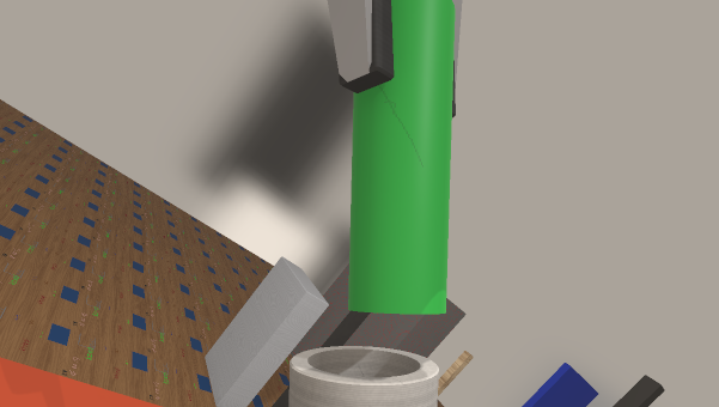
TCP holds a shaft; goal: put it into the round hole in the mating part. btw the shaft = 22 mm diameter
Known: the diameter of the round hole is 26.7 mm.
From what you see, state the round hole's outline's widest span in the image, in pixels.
113
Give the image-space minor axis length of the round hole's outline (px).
28
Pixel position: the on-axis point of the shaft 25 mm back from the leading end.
[399, 201]
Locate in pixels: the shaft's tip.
[396, 310]
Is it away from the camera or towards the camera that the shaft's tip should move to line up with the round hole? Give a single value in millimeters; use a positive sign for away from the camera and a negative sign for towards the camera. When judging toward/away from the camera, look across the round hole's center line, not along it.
1.9
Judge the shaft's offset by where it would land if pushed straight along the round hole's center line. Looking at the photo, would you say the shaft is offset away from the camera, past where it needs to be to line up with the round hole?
No
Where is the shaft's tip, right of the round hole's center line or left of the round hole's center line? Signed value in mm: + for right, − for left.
7.2
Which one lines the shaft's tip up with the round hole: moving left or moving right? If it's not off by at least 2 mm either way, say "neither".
Left
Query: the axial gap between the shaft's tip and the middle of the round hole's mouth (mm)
12.6
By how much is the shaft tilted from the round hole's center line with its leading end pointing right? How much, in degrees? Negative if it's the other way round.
1
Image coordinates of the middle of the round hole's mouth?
[363, 361]
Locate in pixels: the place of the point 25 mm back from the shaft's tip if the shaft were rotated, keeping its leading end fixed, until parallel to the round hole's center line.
[400, 199]
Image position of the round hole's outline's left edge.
[308, 358]
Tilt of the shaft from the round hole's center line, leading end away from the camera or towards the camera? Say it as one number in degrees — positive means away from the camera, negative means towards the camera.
-4
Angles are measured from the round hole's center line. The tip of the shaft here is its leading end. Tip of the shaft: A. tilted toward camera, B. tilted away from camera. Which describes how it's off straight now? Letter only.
A
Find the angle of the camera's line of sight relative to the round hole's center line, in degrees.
76
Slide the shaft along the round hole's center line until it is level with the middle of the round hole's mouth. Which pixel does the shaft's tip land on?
[393, 365]
